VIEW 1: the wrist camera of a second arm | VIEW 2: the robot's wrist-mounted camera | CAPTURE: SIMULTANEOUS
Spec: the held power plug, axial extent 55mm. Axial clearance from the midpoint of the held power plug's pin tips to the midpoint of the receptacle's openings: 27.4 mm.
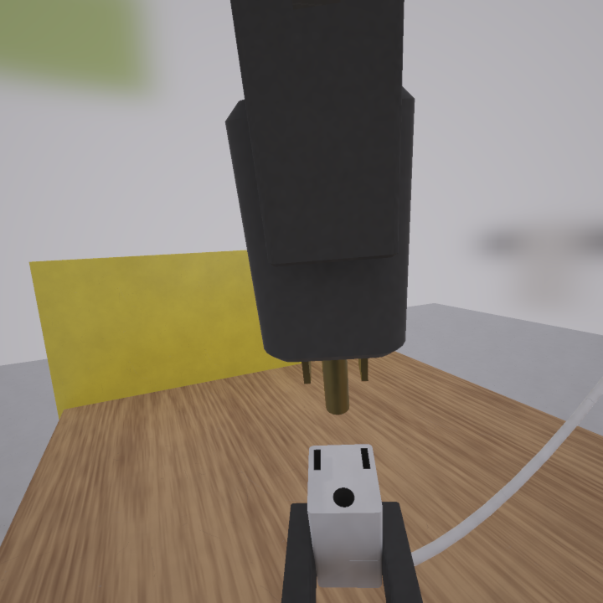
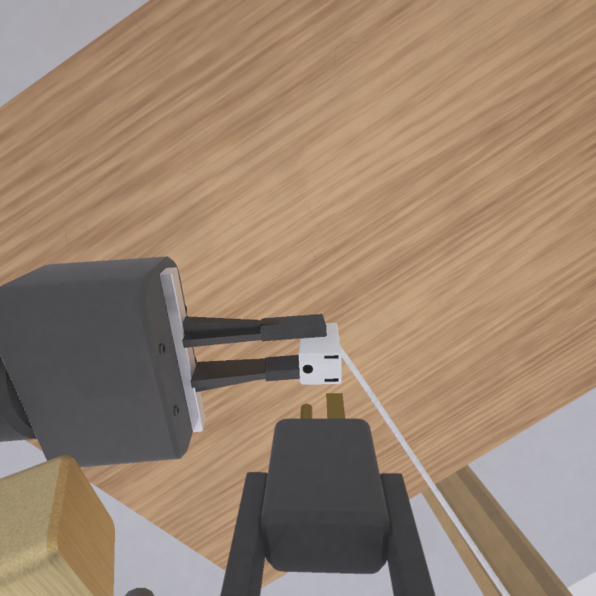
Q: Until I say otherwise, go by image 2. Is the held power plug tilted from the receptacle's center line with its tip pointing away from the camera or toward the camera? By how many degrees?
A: 0°
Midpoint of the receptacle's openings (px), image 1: (342, 475)
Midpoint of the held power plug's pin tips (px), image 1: (336, 389)
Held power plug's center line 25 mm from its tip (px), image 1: (329, 283)
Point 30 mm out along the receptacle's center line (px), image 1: (335, 380)
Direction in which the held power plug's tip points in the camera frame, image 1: [0.10, 0.89, 0.44]
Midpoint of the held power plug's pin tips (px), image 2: (321, 407)
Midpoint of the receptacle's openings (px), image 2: (320, 368)
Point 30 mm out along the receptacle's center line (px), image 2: (321, 411)
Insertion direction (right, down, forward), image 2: [0.06, -0.39, 0.92]
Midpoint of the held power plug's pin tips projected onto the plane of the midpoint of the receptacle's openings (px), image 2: (320, 368)
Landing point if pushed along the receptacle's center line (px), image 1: (342, 475)
